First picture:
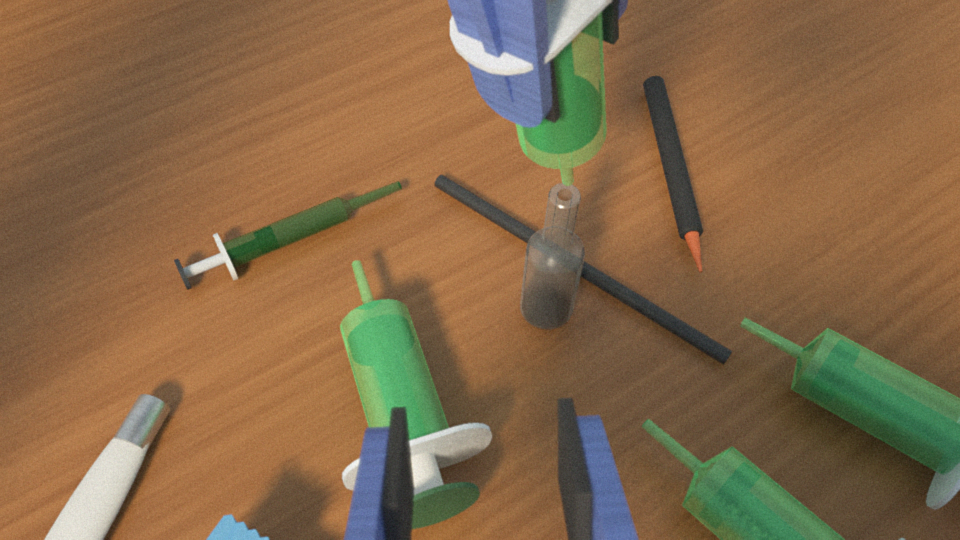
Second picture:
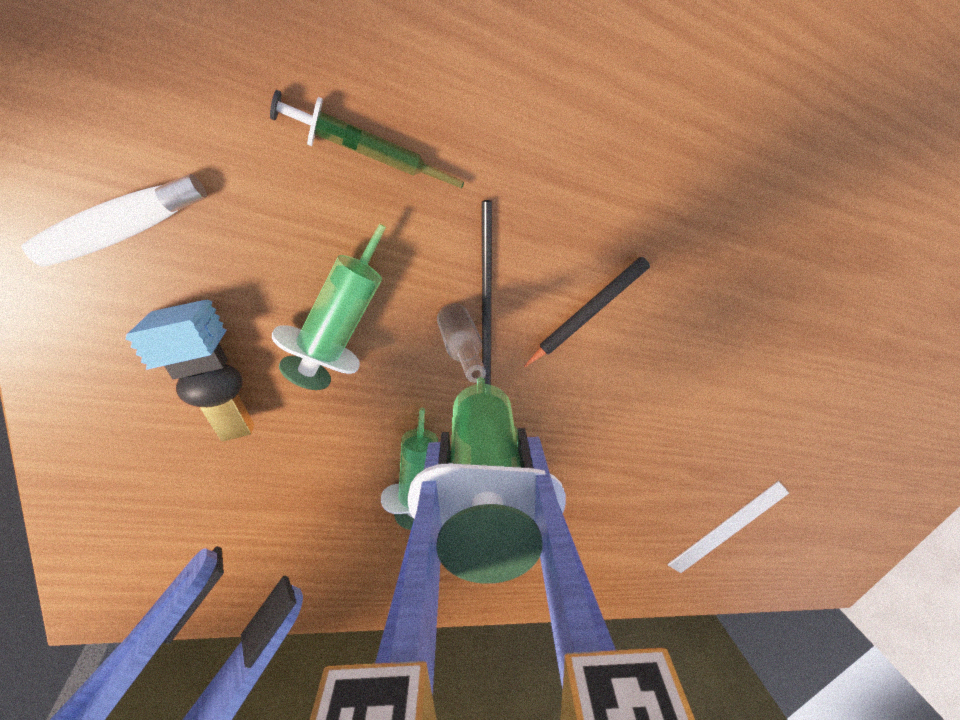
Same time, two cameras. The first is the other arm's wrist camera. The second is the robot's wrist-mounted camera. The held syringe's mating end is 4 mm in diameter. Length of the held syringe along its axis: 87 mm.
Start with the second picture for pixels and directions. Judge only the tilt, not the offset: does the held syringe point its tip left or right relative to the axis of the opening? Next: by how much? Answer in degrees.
Right, 9 degrees
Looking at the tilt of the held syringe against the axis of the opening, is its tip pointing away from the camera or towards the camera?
Away
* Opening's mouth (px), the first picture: (564, 194)
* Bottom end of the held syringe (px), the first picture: (568, 181)
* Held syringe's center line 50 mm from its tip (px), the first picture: (553, 59)
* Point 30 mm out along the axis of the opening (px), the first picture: (577, 119)
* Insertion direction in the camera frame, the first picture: [-0.02, 0.56, 0.83]
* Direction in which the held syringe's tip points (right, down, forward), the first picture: [0.16, 0.45, 0.88]
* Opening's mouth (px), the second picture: (476, 374)
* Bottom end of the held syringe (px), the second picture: (480, 380)
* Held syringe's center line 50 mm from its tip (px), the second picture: (484, 454)
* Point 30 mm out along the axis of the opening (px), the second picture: (493, 415)
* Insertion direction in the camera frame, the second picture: [-0.22, -0.49, 0.84]
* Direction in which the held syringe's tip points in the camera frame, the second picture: [-0.02, -0.44, 0.90]
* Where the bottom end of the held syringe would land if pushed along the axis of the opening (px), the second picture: (478, 374)
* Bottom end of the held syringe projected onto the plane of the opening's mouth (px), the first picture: (566, 192)
